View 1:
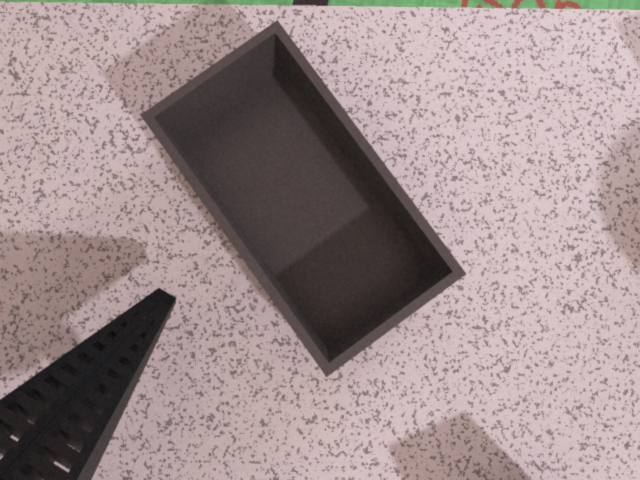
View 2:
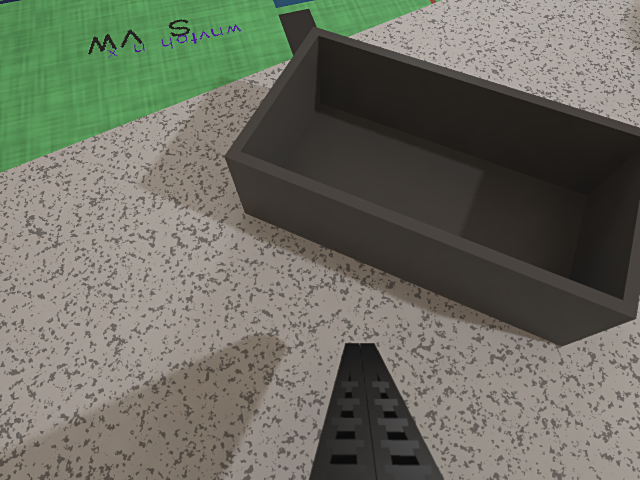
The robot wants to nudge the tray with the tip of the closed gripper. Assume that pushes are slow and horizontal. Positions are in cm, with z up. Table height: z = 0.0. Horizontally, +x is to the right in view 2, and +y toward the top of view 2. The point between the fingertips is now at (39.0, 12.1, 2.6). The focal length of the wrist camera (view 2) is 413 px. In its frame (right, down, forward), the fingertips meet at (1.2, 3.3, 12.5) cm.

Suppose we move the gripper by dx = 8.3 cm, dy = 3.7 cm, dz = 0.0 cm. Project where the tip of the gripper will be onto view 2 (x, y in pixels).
(601, 236)

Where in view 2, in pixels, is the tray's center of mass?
(428, 185)

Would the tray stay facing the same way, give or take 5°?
No.

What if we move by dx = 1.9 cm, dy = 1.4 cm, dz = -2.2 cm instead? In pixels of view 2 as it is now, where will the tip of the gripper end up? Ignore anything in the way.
(404, 320)

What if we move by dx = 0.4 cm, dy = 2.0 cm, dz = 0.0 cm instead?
(368, 287)

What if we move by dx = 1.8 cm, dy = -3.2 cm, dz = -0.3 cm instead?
(428, 470)
